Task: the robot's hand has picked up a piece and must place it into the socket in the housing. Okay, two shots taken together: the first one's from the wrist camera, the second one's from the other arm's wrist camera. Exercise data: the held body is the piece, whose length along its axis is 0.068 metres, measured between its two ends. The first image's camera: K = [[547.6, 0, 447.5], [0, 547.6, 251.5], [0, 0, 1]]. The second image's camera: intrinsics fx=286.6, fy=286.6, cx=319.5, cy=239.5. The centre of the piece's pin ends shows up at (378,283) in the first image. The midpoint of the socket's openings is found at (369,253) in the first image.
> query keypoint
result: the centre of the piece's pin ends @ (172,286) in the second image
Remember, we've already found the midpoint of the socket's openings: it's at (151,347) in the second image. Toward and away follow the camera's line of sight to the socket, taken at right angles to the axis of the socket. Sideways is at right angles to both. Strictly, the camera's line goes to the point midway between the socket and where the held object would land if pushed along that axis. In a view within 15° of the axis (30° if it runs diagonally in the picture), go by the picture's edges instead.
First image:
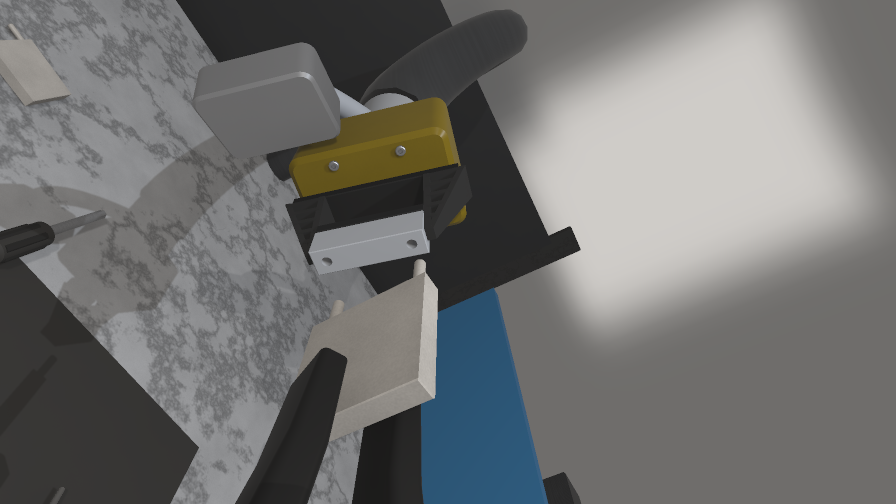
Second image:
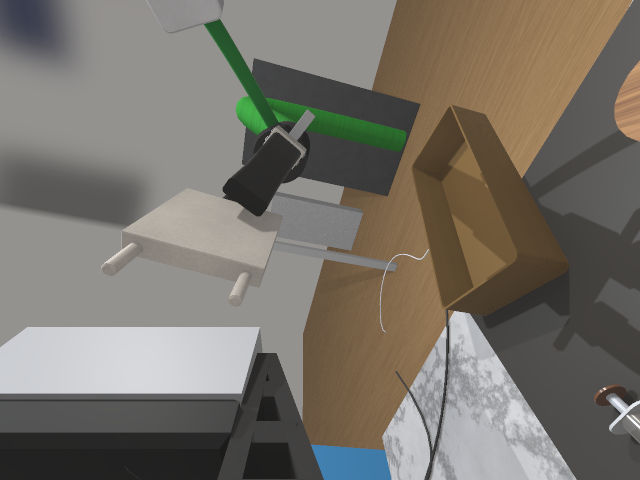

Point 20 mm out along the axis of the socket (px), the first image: (363,280)
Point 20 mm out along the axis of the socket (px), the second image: (188,295)
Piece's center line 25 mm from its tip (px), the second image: (203,248)
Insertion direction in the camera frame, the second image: [0.00, 0.41, -0.91]
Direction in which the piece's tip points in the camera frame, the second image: [-0.01, 0.44, -0.90]
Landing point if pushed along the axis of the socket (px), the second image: (122,347)
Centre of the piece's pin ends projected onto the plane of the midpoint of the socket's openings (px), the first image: (383,249)
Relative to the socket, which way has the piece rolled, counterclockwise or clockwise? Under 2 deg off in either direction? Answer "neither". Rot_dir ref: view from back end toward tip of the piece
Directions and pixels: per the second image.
Counterclockwise
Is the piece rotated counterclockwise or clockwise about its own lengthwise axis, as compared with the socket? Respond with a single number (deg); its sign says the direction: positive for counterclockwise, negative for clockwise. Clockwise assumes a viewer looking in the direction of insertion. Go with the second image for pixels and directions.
17
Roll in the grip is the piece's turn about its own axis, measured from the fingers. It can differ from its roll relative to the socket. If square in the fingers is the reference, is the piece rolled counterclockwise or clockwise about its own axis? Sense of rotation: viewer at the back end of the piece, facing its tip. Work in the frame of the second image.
Clockwise
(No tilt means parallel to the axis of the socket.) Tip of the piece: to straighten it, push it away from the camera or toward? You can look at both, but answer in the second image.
Toward
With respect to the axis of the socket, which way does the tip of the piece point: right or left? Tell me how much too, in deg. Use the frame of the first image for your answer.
1 deg right
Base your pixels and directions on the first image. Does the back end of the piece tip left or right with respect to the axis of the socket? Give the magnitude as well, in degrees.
1 deg left
